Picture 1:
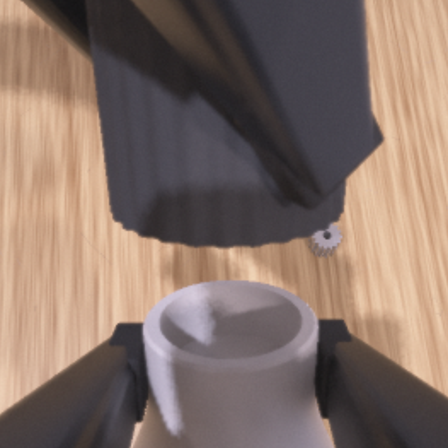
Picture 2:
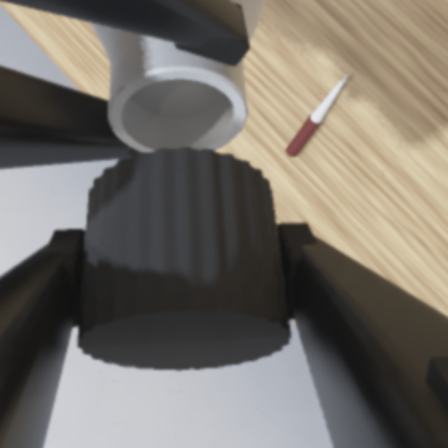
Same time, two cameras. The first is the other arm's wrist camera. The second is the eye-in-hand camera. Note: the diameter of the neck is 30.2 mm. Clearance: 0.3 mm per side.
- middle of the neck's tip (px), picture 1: [230, 317]
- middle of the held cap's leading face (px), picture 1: [227, 203]
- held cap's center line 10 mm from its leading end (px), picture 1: [226, 137]
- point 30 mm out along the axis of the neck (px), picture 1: [228, 142]
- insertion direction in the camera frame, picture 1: [0.00, 0.89, 0.46]
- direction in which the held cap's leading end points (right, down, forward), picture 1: [0.00, 0.89, 0.46]
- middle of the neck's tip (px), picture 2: [178, 119]
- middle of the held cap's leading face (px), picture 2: [180, 201]
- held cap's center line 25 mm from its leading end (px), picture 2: [184, 327]
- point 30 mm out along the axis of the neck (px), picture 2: [182, 244]
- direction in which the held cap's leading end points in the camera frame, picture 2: [-0.03, -0.86, 0.51]
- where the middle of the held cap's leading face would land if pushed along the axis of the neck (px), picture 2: [178, 118]
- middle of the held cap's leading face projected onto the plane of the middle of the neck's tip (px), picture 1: [229, 318]
